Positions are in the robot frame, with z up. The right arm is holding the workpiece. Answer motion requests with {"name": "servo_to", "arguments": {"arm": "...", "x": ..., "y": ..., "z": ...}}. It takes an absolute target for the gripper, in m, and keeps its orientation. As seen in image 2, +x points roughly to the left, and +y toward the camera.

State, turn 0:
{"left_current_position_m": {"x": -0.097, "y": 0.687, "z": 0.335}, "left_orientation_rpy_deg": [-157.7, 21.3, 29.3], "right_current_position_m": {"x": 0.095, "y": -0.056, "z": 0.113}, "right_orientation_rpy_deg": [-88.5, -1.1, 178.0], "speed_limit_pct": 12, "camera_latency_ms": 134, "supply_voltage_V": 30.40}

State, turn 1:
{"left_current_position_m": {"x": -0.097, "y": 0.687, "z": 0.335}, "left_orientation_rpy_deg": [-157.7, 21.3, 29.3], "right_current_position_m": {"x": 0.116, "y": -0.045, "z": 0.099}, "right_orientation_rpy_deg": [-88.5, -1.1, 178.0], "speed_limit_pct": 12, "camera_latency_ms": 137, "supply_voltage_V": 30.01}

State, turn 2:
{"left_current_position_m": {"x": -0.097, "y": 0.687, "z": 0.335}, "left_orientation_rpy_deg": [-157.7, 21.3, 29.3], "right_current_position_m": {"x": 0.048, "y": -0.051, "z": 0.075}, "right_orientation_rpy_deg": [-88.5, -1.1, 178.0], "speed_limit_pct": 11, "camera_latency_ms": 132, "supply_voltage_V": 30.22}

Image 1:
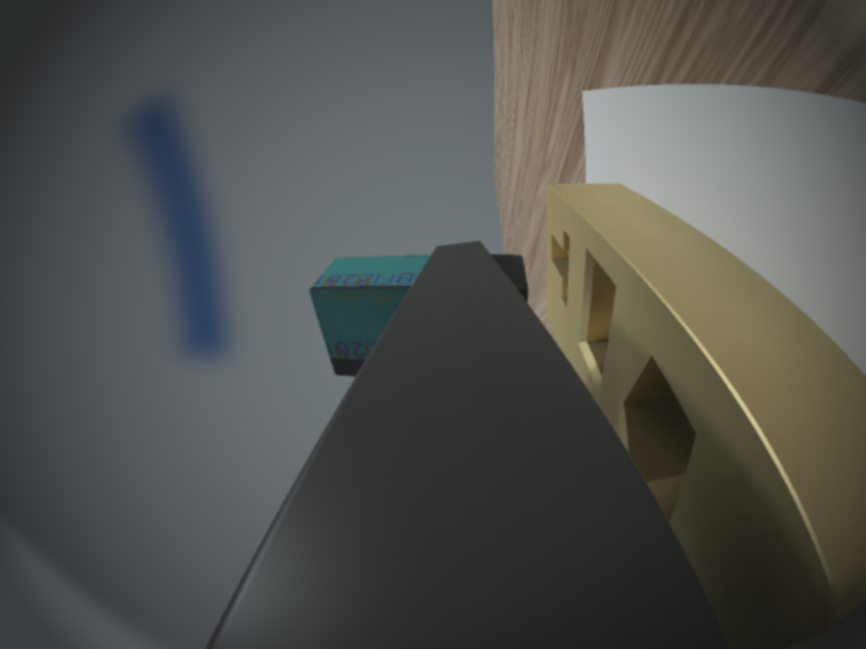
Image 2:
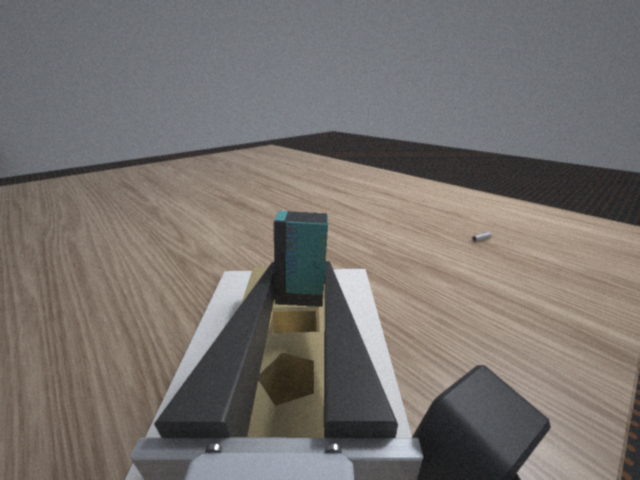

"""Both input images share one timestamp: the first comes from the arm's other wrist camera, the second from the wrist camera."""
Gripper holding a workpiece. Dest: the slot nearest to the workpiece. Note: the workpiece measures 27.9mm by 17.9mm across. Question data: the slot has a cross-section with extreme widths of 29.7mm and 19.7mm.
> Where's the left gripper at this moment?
{"x": -0.097, "y": 0.687, "z": 0.335}
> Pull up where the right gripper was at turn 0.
{"x": 0.095, "y": -0.056, "z": 0.113}
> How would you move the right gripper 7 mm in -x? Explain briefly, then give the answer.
Now at {"x": 0.048, "y": -0.051, "z": 0.075}
Move by {"x": -0.007, "y": 0.000, "z": 0.000}
x: 0.048 - 0.007 = 0.041
y: -0.051 + 0.000 = -0.051
z: 0.075 + 0.000 = 0.075
Final answer: {"name": "servo_to", "arguments": {"arm": "right", "x": 0.041, "y": -0.051, "z": 0.075}}
